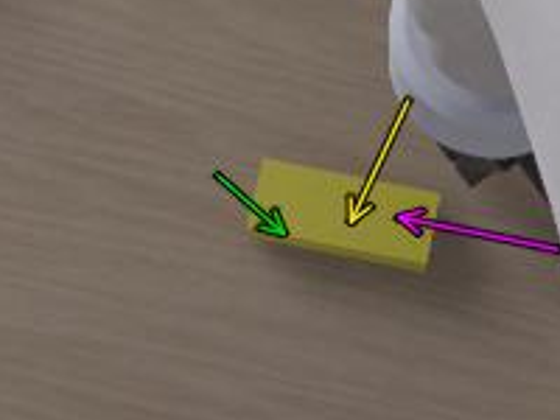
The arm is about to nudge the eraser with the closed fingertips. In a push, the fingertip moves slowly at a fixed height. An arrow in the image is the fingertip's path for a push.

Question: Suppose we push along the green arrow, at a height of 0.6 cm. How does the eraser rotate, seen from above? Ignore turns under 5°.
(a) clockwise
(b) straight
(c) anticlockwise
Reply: c
